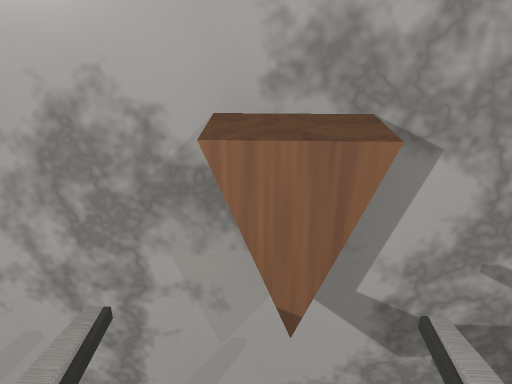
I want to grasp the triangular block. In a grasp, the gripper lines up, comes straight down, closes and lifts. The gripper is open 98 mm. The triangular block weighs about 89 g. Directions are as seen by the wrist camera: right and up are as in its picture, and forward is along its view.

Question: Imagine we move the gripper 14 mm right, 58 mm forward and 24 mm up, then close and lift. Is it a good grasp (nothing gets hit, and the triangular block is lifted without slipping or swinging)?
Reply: Yes.

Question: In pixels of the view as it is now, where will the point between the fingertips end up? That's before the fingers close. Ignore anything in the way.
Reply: (292, 225)

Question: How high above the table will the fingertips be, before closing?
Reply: 17 mm

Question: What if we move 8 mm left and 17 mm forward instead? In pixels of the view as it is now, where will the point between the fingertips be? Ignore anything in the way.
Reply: (241, 301)

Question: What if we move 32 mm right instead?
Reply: (364, 316)

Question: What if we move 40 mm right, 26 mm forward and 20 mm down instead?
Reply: (366, 346)

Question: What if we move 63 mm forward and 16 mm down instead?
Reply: (261, 307)

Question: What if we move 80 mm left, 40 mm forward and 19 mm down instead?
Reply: (73, 331)

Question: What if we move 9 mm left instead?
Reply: (235, 316)

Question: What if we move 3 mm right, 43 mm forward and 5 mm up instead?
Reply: (268, 272)

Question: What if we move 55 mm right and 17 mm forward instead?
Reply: (415, 301)
